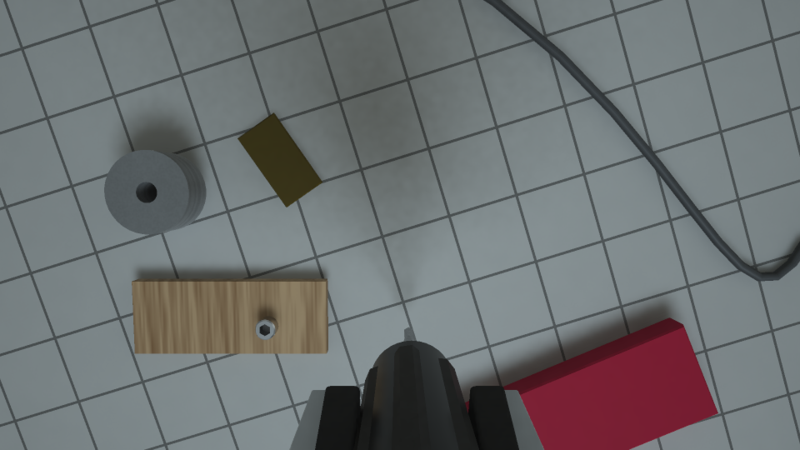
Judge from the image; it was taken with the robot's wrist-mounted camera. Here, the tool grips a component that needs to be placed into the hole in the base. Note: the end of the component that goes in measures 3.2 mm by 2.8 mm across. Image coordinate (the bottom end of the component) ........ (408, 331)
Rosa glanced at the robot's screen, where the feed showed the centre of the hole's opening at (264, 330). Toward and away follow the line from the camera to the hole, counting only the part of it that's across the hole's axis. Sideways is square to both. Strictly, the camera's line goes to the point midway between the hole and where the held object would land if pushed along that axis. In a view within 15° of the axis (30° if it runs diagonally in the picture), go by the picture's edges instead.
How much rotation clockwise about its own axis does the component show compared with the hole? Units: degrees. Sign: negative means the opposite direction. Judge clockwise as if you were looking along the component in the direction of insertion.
0
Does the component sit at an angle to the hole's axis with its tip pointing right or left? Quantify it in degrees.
0 deg
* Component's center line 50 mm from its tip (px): (412, 393)
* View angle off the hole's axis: 22 deg
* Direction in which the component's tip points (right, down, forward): [0.00, -0.08, 1.00]
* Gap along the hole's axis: 1.2 mm
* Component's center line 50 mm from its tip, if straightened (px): (411, 393)
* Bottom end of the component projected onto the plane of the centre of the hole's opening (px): (408, 330)
